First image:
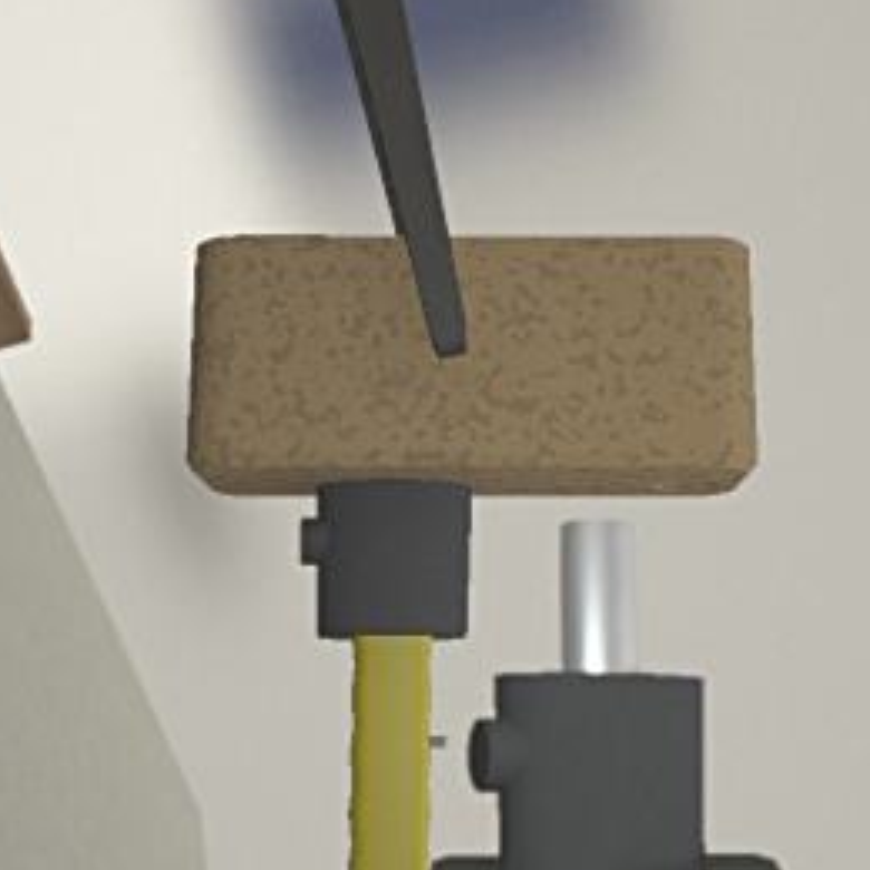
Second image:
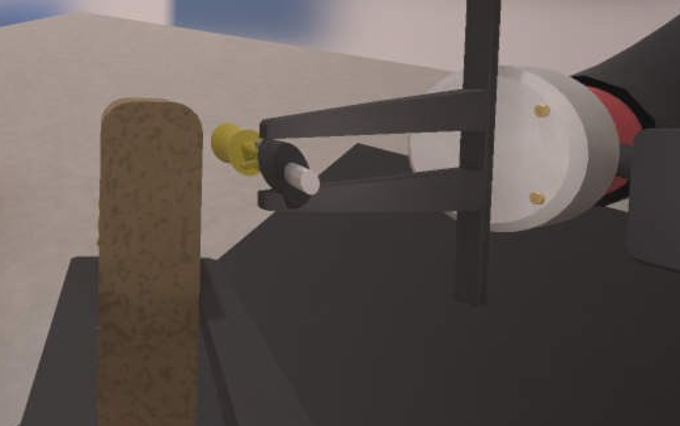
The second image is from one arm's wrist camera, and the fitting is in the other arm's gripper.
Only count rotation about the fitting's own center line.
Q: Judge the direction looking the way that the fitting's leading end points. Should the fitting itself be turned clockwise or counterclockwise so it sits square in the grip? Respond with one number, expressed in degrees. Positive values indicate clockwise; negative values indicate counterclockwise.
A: -19
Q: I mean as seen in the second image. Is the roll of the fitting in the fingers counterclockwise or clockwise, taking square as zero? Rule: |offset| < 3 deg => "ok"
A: counterclockwise
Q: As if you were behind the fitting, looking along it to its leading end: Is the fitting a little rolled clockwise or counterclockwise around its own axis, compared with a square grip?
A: clockwise
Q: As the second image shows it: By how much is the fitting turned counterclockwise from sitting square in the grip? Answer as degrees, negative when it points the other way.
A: 19
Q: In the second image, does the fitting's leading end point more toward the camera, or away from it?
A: toward
